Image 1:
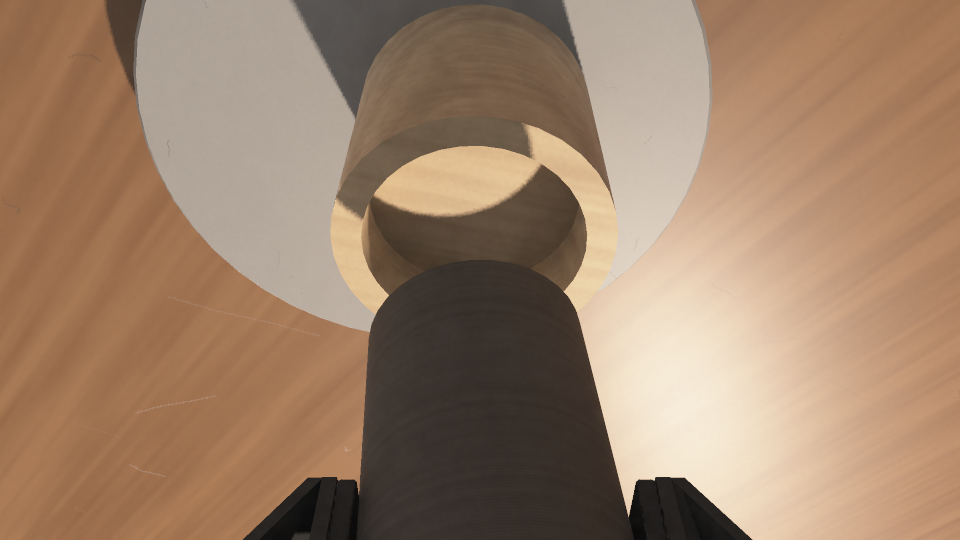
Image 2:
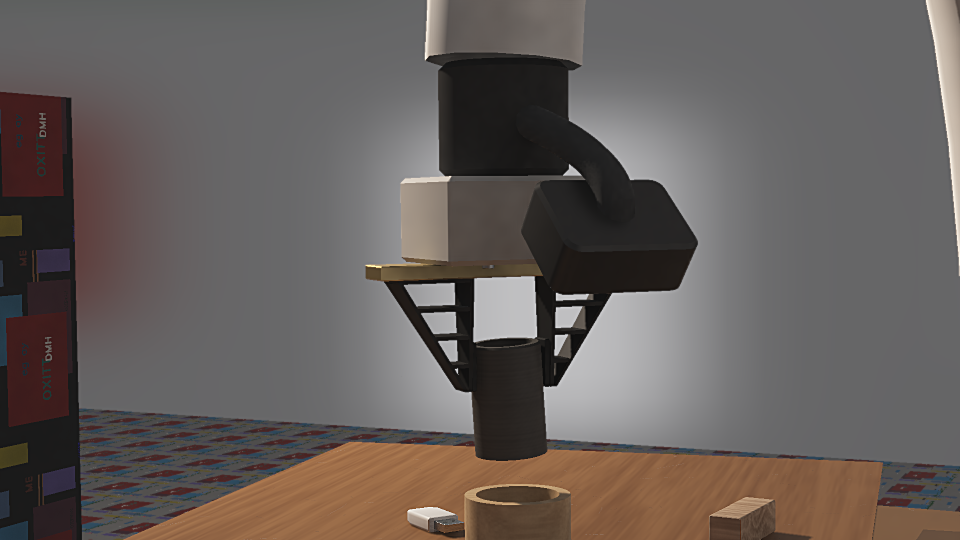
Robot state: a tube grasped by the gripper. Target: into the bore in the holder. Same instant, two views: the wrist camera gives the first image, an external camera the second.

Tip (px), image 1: (475, 344)
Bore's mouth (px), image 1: (474, 244)
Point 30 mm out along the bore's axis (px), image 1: (472, 386)
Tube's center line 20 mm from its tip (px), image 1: (485, 454)
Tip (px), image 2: (511, 452)
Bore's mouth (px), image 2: (517, 494)
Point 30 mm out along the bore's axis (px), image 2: (516, 423)
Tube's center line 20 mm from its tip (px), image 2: (508, 406)
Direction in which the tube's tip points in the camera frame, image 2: [0.07, 0.99, 0.09]
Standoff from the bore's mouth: 1.69 cm
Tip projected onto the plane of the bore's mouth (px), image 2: (511, 491)
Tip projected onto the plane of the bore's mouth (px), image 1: (476, 270)
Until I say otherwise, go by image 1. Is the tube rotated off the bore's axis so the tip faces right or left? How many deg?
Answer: Left, 4°
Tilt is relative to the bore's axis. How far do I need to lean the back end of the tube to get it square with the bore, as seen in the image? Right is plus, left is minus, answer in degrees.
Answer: -4°
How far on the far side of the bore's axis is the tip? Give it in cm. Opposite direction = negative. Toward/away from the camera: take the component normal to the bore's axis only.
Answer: 0.53
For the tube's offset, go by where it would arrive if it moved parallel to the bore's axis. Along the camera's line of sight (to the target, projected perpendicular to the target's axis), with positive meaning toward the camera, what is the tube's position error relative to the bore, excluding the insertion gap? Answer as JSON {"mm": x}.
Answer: {"mm": -5.3}
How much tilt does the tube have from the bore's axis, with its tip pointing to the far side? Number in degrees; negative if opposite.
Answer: 1
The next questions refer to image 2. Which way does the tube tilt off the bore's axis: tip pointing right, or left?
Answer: Right
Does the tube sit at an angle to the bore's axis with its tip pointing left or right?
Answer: Right
